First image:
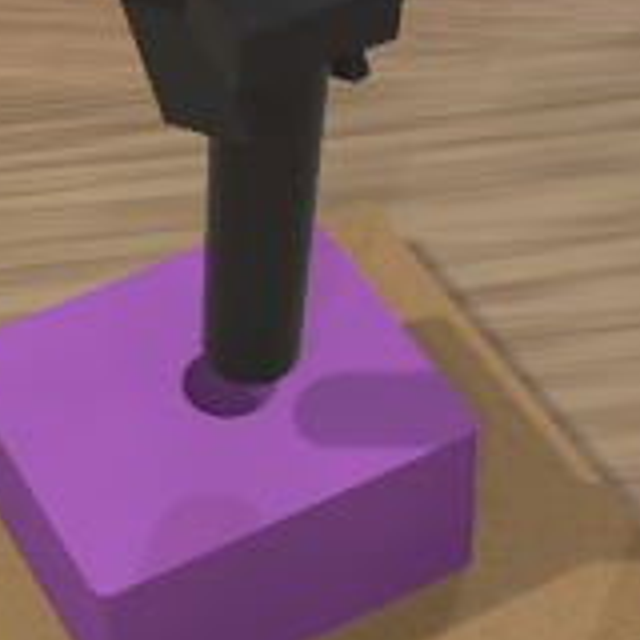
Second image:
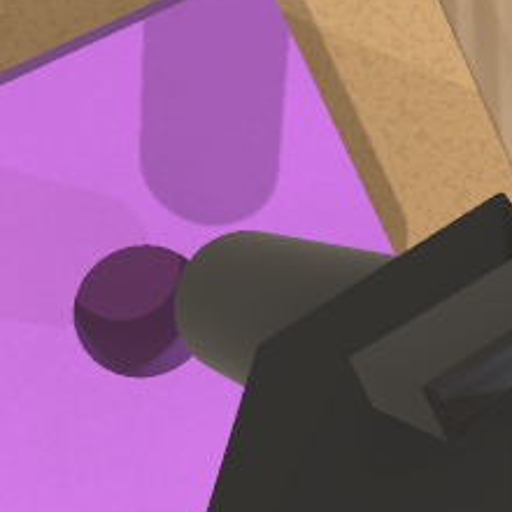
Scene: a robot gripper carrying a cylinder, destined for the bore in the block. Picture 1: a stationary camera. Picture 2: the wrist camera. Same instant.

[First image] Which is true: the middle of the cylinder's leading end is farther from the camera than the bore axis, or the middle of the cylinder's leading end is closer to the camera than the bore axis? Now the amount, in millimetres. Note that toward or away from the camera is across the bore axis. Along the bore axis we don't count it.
closer, 10 mm

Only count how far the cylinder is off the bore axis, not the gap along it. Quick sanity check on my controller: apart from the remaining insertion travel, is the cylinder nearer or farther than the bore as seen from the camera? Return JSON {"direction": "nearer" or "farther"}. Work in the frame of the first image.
{"direction": "nearer"}

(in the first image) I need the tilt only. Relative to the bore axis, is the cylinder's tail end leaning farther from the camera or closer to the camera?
closer

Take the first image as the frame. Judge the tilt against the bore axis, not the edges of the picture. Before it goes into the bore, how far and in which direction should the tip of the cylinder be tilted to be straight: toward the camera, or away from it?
7° toward the camera

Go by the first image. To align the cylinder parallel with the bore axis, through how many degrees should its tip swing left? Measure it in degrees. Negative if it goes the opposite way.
-5

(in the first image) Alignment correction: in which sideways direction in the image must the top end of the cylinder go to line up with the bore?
Left

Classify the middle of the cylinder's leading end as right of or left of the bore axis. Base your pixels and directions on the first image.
right

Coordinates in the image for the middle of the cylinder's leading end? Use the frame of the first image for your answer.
[251, 344]

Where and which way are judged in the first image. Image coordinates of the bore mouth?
[229, 381]

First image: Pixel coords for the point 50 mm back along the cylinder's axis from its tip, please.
[266, 133]

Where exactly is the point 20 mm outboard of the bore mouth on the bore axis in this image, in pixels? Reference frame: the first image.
[221, 298]

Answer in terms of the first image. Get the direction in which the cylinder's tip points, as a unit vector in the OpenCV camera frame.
[-0.07, 0.54, 0.84]

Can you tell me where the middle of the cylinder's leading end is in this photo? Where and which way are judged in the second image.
[246, 303]

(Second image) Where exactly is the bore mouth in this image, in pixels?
[143, 311]

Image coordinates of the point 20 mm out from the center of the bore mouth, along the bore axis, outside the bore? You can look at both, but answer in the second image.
[161, 350]

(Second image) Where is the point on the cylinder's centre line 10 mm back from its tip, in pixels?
[274, 313]

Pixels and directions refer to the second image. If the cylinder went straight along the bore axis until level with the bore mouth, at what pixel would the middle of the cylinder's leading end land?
[221, 272]

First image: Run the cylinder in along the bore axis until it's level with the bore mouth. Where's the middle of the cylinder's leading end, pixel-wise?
[257, 421]
